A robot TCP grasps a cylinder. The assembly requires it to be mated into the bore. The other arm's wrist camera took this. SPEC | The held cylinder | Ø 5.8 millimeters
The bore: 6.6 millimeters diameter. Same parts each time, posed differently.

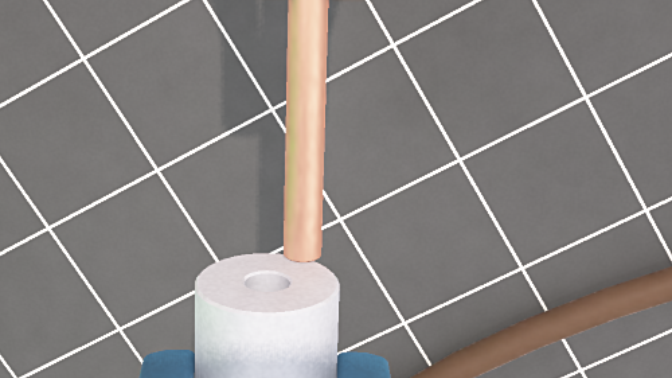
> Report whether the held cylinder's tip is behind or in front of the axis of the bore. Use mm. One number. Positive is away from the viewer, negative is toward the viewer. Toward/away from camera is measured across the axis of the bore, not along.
9.1
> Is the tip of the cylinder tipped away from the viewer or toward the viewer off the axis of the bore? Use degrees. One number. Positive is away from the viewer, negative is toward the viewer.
0
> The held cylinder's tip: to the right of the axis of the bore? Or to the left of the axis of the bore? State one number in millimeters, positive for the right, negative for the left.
5.1
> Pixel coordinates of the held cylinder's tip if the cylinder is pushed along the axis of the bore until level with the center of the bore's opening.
(302, 256)
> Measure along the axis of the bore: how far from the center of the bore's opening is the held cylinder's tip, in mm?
0.1 mm

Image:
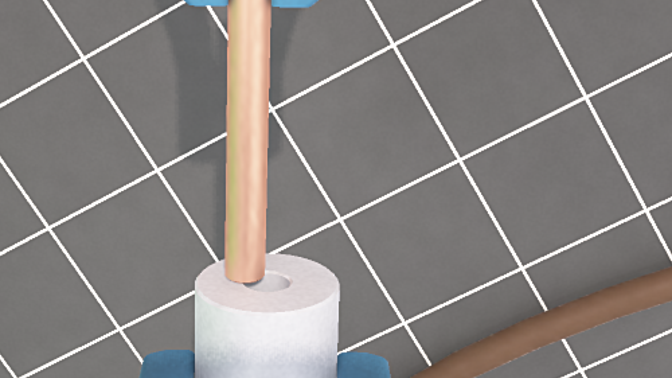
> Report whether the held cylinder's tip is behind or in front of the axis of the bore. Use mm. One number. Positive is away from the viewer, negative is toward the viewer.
1.1
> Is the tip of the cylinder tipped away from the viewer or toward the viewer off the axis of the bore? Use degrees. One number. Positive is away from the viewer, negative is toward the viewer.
2
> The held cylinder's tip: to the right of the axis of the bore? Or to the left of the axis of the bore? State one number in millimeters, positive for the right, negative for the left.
-3.2
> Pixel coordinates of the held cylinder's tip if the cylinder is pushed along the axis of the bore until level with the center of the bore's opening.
(244, 277)
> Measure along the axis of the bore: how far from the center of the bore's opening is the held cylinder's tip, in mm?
0.4 mm

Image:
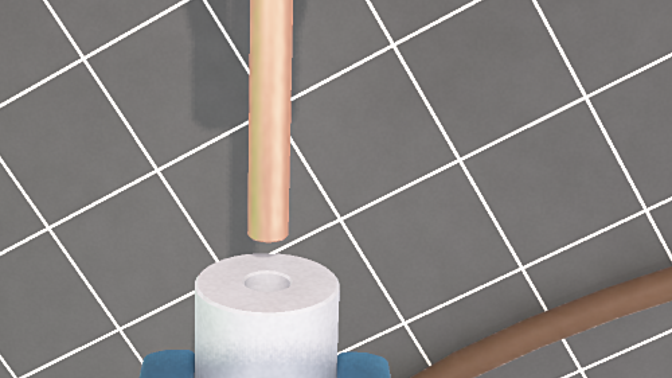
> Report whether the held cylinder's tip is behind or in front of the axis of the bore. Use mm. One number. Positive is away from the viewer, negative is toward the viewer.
0.0
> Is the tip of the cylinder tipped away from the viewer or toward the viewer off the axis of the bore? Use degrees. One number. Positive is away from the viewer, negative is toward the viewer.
0
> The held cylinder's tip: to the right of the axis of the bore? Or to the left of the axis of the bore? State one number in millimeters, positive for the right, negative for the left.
0.0
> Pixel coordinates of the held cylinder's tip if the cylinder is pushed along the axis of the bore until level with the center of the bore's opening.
(267, 281)
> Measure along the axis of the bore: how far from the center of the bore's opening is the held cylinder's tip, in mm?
7.0 mm

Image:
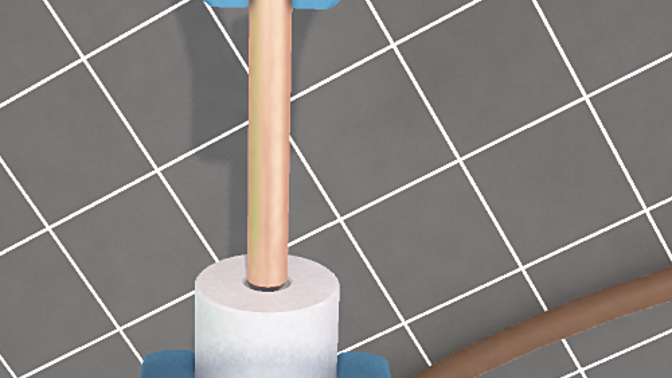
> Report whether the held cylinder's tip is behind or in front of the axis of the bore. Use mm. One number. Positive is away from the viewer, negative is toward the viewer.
-0.1
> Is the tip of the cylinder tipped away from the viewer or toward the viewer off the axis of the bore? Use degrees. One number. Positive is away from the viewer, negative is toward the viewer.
0
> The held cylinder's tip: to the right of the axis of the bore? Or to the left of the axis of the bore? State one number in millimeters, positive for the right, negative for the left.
0.0
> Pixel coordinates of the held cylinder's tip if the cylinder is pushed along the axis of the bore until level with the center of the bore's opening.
(267, 281)
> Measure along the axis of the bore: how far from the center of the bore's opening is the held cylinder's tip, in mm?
0.2 mm

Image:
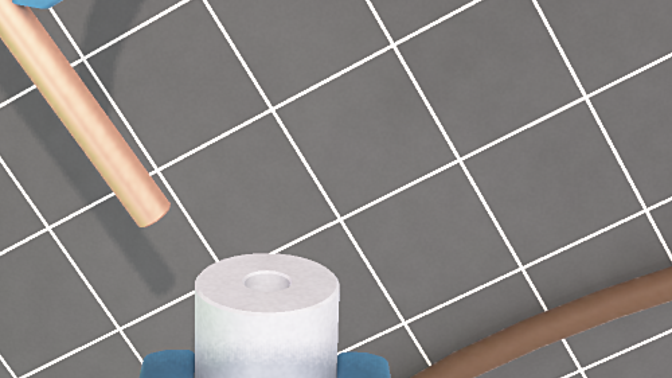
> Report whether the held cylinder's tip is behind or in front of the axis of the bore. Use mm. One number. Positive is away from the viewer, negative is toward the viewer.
10.8
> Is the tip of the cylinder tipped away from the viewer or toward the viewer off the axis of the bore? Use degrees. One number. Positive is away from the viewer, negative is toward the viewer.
1
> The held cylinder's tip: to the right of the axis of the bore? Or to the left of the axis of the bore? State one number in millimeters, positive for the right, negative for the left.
-16.5
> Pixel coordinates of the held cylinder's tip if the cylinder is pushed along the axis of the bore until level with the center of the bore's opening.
(155, 252)
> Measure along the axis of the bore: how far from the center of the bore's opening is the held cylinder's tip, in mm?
5.9 mm

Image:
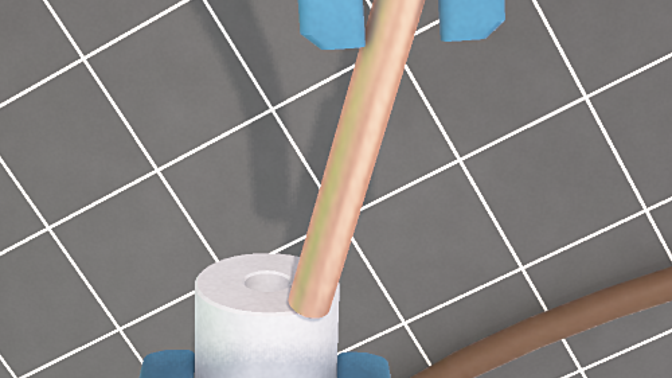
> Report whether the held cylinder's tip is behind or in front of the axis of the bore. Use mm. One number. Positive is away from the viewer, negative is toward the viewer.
-9.5
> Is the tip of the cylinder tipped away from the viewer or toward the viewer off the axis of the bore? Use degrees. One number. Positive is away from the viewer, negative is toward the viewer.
12
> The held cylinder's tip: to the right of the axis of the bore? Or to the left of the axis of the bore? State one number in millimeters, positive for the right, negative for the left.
5.9
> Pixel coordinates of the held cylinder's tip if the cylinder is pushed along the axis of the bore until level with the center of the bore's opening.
(308, 311)
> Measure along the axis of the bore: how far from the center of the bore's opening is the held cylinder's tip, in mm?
0.9 mm

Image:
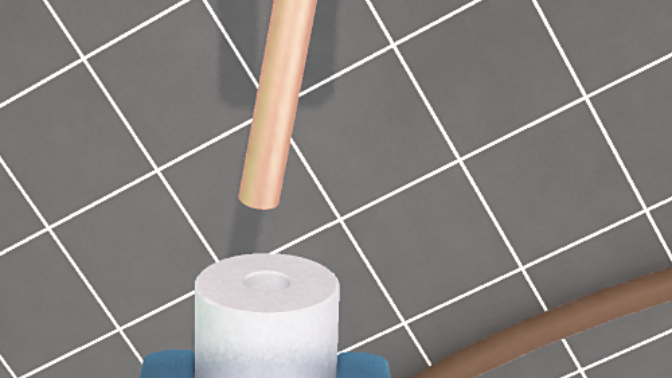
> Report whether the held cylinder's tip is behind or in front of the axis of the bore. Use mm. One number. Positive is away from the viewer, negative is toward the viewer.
1.2
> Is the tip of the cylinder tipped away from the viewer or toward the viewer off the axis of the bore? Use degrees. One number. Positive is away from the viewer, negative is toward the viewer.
1
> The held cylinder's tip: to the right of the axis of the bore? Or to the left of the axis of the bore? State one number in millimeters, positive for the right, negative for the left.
-1.5
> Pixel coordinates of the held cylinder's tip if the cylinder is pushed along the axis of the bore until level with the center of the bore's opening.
(257, 277)
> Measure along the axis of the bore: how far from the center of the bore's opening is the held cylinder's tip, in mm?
11.6 mm
